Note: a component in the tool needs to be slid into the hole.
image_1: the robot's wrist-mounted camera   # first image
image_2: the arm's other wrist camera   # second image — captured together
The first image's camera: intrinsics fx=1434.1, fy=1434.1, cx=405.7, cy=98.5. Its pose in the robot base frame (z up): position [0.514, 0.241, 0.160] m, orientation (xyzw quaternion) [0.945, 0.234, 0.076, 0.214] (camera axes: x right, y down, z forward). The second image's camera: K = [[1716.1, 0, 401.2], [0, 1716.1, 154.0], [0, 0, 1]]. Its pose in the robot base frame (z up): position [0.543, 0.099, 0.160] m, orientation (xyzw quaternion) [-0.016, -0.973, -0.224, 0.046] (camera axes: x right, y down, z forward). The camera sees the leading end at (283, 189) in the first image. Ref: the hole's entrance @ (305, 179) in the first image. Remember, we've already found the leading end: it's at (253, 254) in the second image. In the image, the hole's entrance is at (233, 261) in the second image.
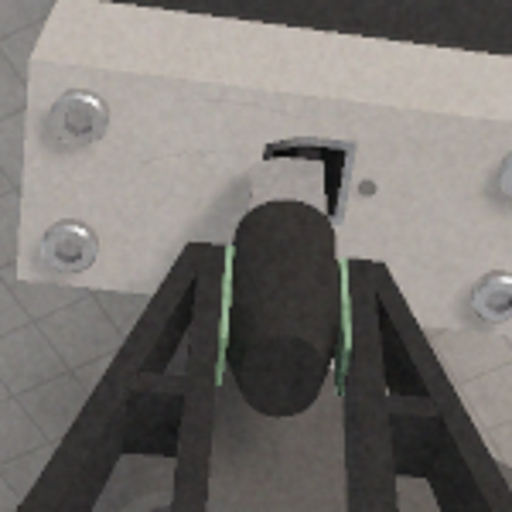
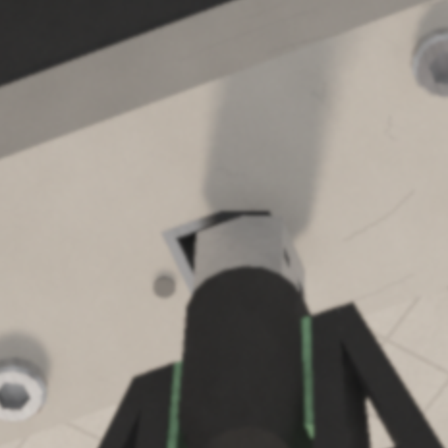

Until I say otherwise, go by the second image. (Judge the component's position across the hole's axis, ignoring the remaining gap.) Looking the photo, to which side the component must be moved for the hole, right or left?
Left
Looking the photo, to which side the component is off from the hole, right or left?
Right
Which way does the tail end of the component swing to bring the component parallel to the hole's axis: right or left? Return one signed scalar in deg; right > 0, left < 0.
2
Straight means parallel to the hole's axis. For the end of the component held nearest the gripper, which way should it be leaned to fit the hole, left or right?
right
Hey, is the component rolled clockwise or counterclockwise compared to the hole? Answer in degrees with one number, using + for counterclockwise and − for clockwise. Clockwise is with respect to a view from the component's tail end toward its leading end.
0
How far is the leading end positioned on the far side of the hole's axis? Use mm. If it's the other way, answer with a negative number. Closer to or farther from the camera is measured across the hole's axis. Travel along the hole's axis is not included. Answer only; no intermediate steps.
-1.4
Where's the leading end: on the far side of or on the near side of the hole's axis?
Near side
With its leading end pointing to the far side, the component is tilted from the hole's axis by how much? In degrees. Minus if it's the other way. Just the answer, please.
-1
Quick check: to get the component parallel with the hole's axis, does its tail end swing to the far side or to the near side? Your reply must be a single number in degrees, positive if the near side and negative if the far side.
1
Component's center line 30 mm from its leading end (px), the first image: (281, 364)
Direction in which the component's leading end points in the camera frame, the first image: [-0.07, -0.44, 0.89]
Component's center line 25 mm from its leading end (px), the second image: (251, 421)
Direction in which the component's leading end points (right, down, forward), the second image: [-0.07, -0.44, 0.89]
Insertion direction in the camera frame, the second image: [-0.10, -0.43, 0.90]
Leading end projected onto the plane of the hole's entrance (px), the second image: (253, 246)
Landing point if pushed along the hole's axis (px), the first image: (284, 182)
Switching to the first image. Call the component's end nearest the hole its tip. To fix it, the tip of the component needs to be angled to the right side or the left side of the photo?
It needs to be angled to the right side.
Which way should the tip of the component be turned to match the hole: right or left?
Right
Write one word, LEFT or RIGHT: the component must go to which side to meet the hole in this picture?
RIGHT
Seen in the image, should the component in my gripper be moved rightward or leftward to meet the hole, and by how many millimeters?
Rightward, 2.2 mm
